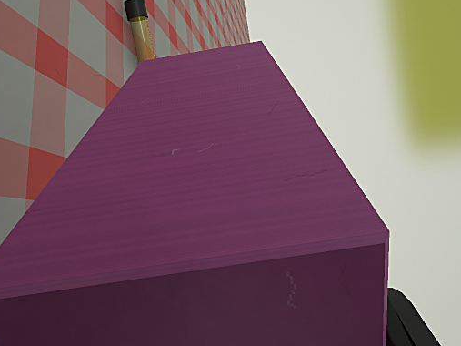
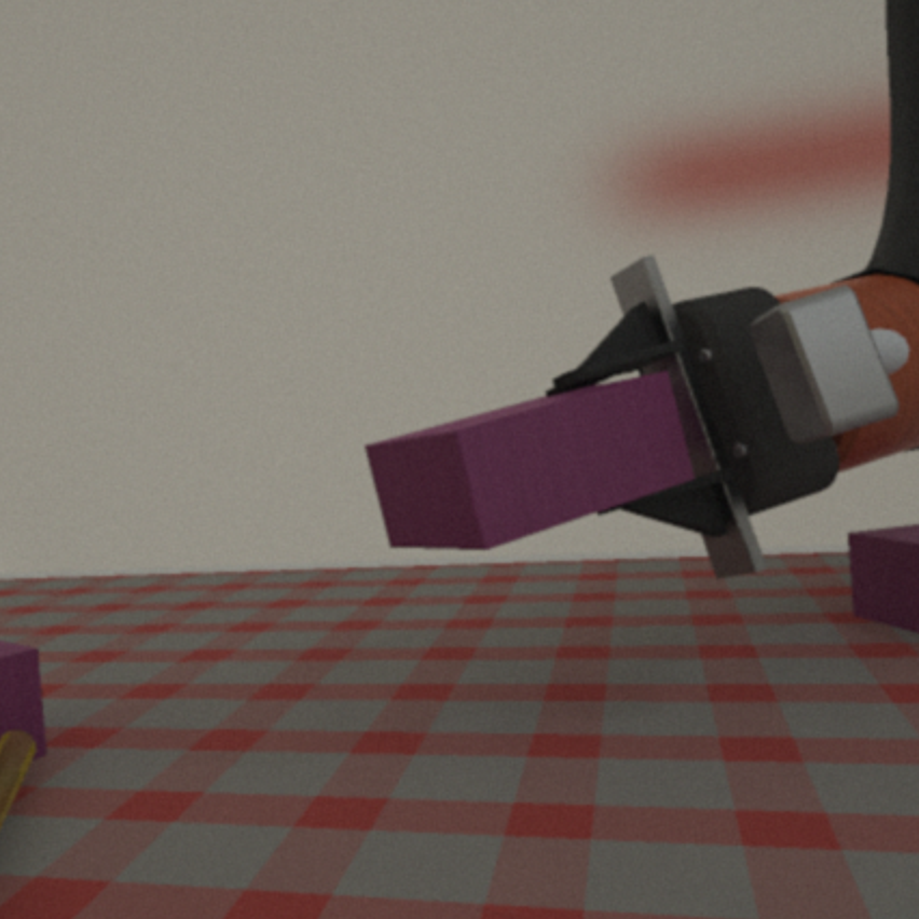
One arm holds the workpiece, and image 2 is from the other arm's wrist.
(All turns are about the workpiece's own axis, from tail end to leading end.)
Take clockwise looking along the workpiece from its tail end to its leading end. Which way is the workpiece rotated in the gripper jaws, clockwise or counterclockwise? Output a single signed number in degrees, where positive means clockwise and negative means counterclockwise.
-9
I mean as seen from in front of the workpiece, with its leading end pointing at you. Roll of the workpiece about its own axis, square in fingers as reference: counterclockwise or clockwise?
clockwise
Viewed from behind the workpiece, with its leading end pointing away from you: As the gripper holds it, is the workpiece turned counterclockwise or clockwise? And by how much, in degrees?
9 degrees counterclockwise
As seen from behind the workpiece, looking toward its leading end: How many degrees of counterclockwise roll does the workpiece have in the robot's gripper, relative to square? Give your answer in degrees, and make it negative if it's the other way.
9
